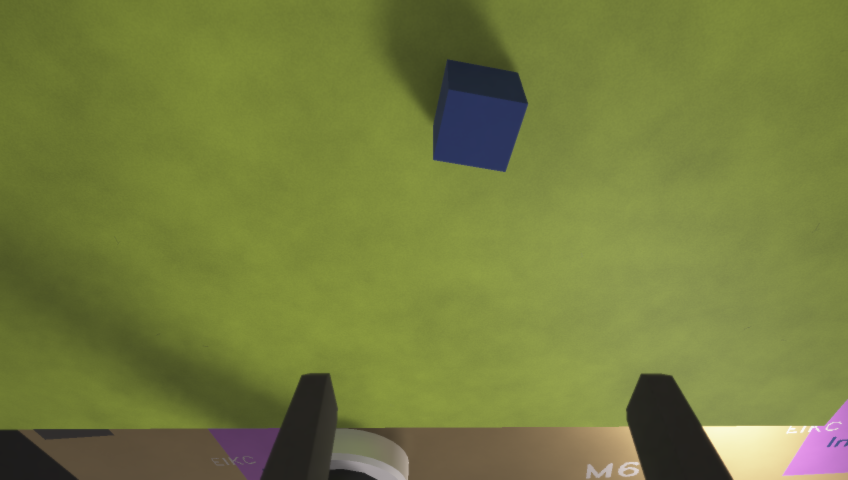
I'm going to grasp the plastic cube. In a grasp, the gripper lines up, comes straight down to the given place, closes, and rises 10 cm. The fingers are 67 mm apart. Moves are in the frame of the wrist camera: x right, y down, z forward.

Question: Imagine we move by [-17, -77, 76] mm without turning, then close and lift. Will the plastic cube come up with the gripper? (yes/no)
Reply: no

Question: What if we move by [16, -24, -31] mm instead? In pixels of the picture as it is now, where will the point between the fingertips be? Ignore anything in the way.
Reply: [604, 302]

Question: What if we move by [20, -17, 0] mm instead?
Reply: [571, 313]

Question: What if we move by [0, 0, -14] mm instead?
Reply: [490, 412]

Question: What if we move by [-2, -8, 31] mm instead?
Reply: [464, 332]

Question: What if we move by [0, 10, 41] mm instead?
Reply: [467, 382]

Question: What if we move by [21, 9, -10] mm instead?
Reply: [590, 448]

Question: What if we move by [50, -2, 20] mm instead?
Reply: [662, 360]

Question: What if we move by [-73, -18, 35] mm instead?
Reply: [220, 295]
